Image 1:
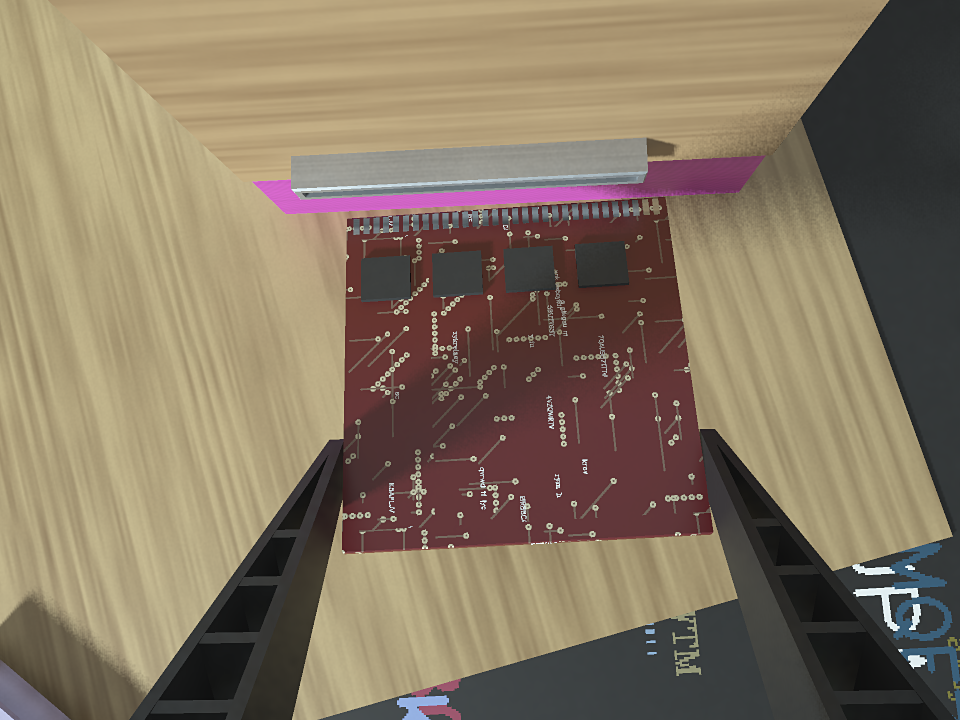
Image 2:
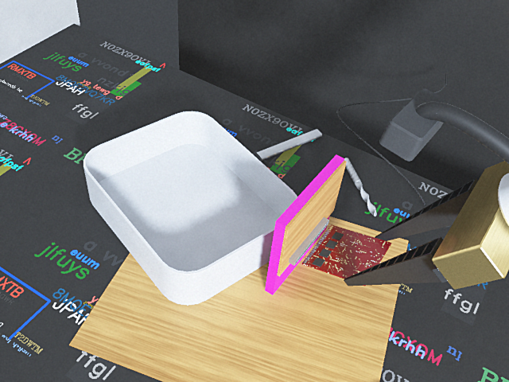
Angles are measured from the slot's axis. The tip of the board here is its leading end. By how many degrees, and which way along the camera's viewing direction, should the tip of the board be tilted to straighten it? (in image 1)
15° toward the camera
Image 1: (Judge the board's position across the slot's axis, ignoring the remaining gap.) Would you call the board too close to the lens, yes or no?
No
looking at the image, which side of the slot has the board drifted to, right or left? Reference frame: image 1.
right
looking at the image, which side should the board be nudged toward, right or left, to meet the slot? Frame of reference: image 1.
left
